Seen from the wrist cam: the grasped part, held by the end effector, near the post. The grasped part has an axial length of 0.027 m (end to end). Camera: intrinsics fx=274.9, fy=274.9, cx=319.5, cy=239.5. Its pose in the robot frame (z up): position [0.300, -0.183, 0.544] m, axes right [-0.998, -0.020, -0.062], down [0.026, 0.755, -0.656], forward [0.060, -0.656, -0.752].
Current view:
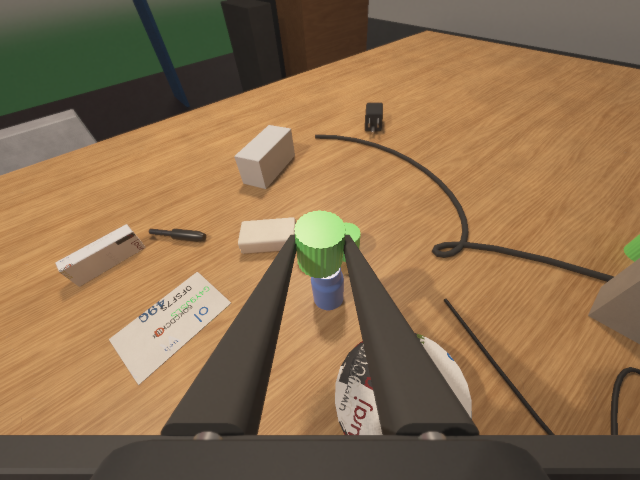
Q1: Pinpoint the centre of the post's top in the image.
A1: (326, 267)
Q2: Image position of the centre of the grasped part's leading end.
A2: (319, 259)
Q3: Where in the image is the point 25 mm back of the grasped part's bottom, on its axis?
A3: (320, 231)
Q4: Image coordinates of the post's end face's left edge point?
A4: (312, 268)
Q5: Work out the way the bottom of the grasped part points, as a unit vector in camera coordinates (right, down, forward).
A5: [0.00, 0.64, 0.77]
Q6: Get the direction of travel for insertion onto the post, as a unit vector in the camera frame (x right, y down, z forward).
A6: [0.06, 0.66, 0.75]
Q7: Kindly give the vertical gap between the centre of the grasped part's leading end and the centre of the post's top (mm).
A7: 40.5 mm
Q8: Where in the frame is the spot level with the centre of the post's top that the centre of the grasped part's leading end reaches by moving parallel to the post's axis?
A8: (323, 293)
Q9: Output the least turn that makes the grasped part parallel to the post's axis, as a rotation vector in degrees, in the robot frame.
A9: [1, 4, 0]
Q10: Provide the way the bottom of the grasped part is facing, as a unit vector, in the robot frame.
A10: [0.07, -0.02, -1.00]
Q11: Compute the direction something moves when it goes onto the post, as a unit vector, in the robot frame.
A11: [0.00, 0.00, -1.00]
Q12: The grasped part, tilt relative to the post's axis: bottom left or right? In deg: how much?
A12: Left, 4°
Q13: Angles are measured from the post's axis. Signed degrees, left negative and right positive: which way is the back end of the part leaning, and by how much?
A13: +4°
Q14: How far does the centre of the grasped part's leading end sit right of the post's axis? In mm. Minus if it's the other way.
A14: -3.8
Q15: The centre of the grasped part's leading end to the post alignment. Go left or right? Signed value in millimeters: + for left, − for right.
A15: -3.8
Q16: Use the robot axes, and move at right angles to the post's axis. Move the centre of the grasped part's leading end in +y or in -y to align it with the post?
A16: -y
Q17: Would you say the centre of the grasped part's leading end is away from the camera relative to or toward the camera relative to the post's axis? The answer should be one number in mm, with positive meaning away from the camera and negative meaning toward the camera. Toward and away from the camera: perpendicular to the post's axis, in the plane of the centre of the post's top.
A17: -22.6
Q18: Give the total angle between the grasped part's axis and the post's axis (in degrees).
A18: 4°
